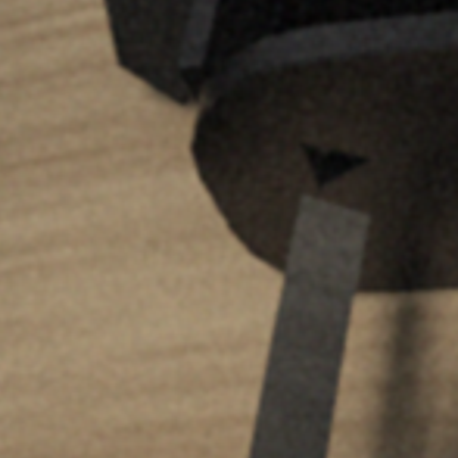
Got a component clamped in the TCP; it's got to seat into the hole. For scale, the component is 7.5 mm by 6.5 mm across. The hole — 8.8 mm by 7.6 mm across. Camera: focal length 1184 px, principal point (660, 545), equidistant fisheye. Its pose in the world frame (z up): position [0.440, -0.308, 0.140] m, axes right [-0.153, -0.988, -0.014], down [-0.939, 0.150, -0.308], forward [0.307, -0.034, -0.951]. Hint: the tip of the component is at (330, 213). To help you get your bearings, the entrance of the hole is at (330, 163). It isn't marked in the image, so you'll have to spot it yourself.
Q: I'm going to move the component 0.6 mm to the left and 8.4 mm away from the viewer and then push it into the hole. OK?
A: No. Swing the component's back end 4.8° to the right, pivoting on its tip. Roll it 2.9° anticlockwise, as seen from its back end. Then make that move, and slide it straight in.

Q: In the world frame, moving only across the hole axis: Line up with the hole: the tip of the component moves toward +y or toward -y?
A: +y

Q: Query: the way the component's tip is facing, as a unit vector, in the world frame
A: [0.98, -0.20, -0.01]

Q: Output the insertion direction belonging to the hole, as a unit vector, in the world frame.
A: [0.99, -0.12, 0.00]

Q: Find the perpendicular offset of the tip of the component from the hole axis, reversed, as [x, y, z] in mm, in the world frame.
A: [0.4, 3.2, -7.7]

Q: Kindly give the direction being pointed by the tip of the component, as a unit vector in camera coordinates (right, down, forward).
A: [0.05, -0.95, 0.32]

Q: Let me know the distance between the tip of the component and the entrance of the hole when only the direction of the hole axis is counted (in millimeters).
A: 12.6 mm

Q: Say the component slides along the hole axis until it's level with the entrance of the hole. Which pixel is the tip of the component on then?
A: (341, 120)

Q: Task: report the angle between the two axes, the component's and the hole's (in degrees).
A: 4.9°
